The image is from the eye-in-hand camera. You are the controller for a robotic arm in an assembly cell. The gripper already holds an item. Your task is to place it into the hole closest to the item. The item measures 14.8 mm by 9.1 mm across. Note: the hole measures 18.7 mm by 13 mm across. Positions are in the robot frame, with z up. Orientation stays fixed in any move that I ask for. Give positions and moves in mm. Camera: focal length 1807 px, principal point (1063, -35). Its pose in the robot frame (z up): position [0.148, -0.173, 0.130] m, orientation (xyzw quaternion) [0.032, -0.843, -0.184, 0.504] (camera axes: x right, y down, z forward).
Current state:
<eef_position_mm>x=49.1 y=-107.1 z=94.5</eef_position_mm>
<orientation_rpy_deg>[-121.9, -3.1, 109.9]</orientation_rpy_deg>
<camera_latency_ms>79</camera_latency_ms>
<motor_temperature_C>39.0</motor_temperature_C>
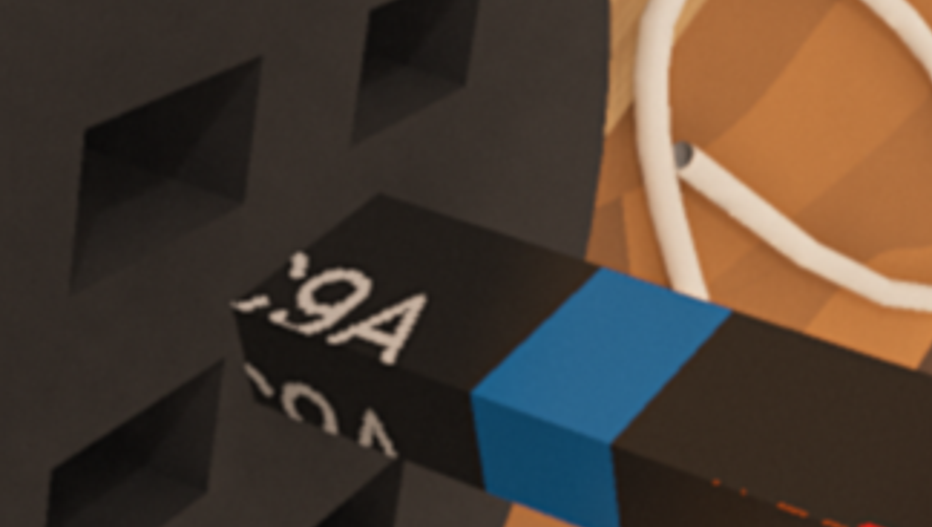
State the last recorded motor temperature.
39.0 C

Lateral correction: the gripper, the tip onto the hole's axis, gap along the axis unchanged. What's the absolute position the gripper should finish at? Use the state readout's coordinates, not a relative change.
x=52.1 y=-114.8 z=95.4
